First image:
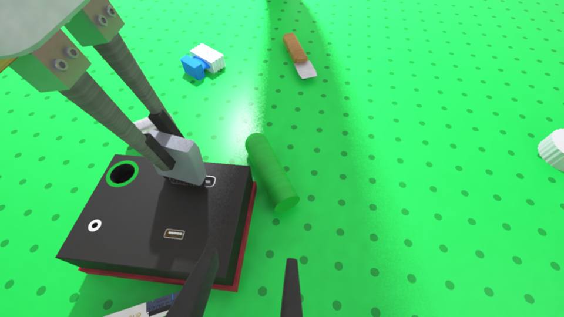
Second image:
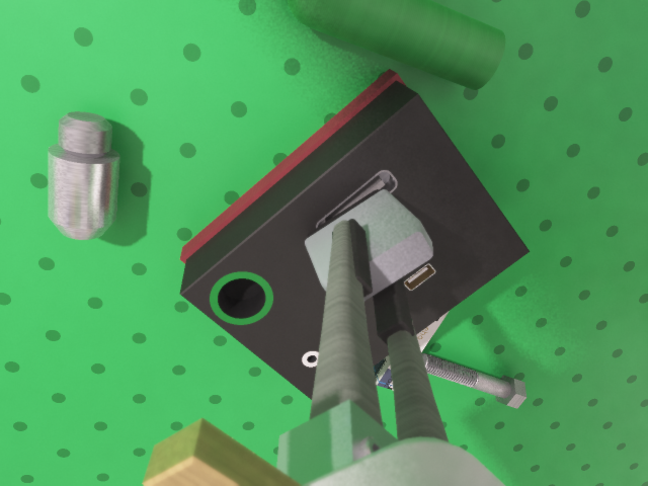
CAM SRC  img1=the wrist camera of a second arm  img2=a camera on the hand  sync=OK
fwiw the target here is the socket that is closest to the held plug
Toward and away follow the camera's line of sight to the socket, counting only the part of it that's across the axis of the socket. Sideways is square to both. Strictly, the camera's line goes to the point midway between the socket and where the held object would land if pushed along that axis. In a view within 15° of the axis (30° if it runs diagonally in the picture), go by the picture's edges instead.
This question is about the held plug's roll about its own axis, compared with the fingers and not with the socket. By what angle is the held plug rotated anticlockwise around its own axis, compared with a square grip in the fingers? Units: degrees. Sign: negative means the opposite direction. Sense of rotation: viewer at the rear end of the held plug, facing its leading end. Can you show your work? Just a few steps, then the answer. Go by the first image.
Across its leading end, its midline runs from (165, 174) to (204, 185)
Square in the fingers, that would run from (163, 176) to (205, 182)
So it's rolled about 9° clockwise
Answer: -9

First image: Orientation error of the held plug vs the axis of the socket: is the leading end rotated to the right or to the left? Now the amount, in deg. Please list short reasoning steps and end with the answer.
Leading end at (184, 179)
30 mm back along its center line: (175, 156)
If it were straight, that would be at (171, 157)
The difference has a component of 4.0 px to the right
At about 1.54 px/mm, that's 4.0 / 1.54 = 2.6 mm
Its rear end leans asin(2.6 / 30) = 5° that way, so its leading end points to the left
Answer: Left, 5°

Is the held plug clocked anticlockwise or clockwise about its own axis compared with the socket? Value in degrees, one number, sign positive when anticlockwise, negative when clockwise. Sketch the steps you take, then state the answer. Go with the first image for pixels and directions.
Across its leading end, its midline runs from (165, 174) to (204, 185)
Matched to the socket, that would run from (163, 176) to (205, 182)
So it's rolled about 9° clockwise
Answer: -9
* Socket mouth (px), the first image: (193, 179)
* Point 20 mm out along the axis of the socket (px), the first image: (185, 165)
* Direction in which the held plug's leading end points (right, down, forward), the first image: [-0.07, 0.60, 0.80]
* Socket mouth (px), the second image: (356, 205)
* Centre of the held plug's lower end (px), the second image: (346, 219)
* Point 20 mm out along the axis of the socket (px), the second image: (368, 228)
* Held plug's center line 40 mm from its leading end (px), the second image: (376, 262)
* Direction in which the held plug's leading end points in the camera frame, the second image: [-0.19, -0.37, 0.91]
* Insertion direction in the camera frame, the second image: [-0.15, -0.44, 0.88]
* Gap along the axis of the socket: 1.5 mm
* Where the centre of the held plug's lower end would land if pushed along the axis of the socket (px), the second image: (346, 217)
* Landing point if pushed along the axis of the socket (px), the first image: (185, 180)

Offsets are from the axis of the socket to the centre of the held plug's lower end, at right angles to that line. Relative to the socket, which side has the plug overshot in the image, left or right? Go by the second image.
Left

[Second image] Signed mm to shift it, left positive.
-5.5 mm
